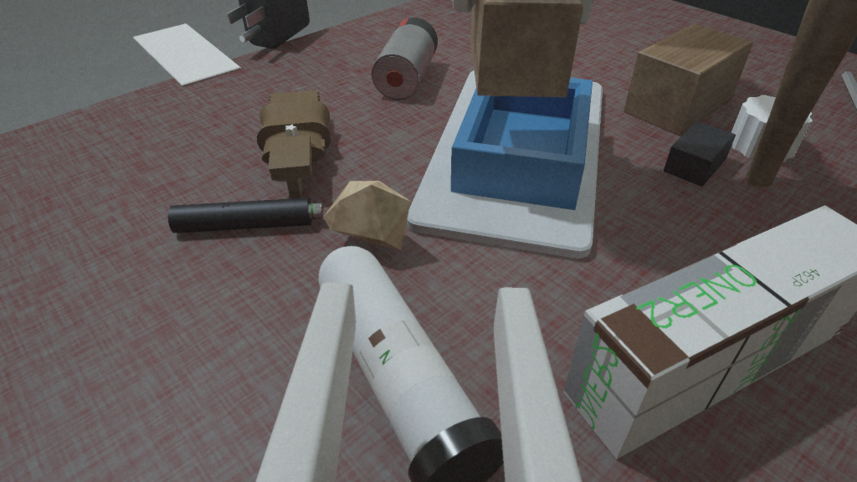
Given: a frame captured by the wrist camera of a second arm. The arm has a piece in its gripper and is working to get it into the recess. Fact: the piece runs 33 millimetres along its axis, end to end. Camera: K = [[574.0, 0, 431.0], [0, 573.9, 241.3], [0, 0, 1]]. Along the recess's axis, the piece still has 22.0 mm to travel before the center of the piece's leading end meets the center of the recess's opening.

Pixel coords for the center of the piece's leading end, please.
(514, 67)
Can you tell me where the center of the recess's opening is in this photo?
(528, 110)
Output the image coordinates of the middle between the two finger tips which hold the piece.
(521, 12)
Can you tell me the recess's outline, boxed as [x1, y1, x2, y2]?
[472, 76, 576, 151]
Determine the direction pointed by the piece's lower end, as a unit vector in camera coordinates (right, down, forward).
[-0.02, 0.76, 0.65]
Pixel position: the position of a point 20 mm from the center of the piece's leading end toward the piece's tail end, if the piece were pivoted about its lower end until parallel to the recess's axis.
(519, 16)
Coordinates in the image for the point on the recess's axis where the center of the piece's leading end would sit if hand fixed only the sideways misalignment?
(534, 61)
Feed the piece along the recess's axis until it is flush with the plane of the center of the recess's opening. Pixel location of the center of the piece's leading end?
(509, 116)
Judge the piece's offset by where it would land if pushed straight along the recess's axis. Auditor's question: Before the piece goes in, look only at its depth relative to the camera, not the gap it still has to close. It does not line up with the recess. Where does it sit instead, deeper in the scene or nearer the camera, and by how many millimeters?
Nearer the camera, 6 mm
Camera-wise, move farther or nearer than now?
Farther
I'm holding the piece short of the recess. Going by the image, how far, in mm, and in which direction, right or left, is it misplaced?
8 mm, left
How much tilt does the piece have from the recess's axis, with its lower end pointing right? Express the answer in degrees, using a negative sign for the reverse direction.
-1
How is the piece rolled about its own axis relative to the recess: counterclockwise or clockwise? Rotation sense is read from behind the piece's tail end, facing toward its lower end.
counterclockwise
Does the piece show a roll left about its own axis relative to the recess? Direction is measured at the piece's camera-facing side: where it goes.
no
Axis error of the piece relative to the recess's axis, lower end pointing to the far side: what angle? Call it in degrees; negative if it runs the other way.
-2
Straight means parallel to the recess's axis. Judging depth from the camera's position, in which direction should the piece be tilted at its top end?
Toward the camera's position
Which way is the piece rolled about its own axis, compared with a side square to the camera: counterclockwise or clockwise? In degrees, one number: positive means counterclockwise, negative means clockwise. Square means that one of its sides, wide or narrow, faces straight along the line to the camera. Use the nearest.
9
